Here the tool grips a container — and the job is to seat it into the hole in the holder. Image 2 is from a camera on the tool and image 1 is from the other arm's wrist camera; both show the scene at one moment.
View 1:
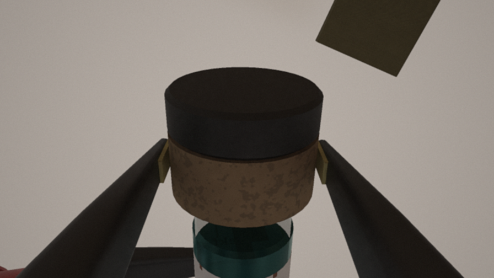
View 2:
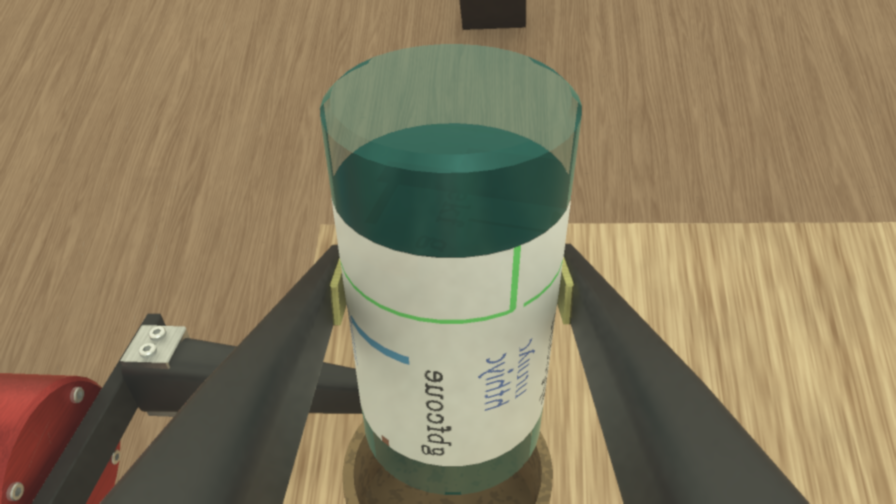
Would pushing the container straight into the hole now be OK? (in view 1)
Yes. It's lined up and straight, so guide it straight in.
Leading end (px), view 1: [243, 219]
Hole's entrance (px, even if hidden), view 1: [242, 182]
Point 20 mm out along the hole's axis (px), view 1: [242, 220]
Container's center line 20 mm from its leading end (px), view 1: [242, 252]
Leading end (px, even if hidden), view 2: [452, 419]
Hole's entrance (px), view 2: [447, 464]
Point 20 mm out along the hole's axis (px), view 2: [446, 422]
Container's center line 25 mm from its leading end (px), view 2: [452, 356]
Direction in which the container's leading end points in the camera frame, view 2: [0.01, 0.77, 0.64]
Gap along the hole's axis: 21 mm
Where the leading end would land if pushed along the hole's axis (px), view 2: [452, 463]
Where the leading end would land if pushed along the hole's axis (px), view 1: [243, 180]

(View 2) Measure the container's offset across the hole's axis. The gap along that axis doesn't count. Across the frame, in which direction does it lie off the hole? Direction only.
right
